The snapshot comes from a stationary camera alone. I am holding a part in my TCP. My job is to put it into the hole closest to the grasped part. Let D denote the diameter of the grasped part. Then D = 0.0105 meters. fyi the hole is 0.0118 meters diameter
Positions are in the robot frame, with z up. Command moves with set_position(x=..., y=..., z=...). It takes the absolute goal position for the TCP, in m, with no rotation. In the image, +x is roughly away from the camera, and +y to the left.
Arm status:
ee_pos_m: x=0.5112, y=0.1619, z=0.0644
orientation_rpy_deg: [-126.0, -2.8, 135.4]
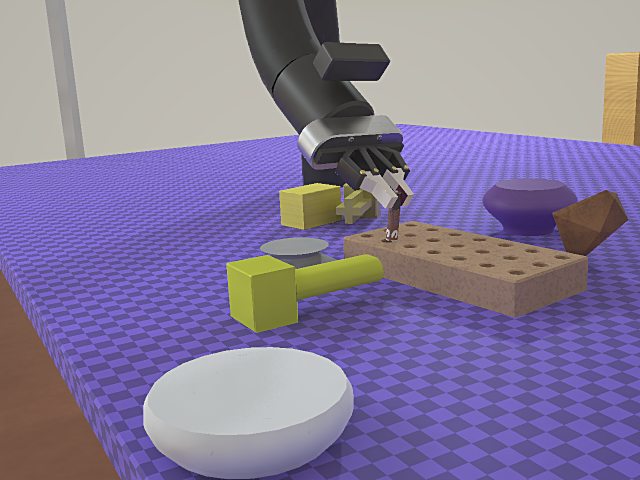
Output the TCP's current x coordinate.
0.5112
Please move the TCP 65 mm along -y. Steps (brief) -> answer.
Now at x=0.5112, y=0.1619, z=0.0644
Move by x=0.0000, y=-0.0650, z=0.0000
x: 0.5112 + 0.0000 = 0.5112
y: 0.1619 - 0.0650 = 0.0969
z: 0.0644 + 0.0000 = 0.0644
=> set_position(x=0.5112, y=0.0969, z=0.0644)
